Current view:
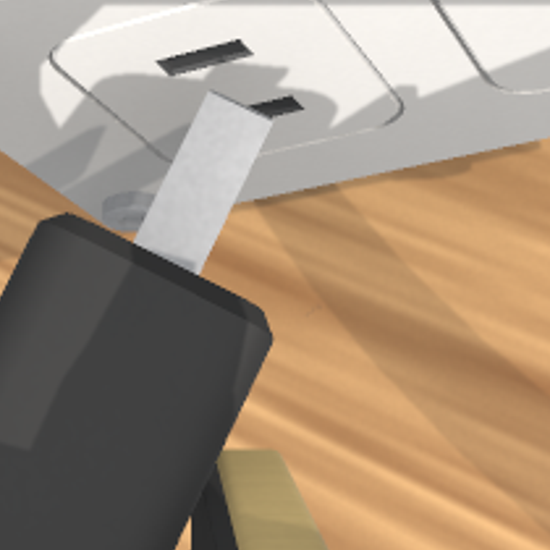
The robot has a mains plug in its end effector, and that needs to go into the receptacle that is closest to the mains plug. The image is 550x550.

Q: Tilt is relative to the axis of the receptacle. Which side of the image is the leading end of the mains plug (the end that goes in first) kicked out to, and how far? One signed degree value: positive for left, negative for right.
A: -29°

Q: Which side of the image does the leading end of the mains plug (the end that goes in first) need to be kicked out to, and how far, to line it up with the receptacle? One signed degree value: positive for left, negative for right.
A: 29°

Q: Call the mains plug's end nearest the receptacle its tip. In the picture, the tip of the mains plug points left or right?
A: right

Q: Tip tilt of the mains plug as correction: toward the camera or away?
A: As correction, the tip should be tilted 11° away from the camera.

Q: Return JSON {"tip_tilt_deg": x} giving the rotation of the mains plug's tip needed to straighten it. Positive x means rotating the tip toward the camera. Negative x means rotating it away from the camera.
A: {"tip_tilt_deg": -11}
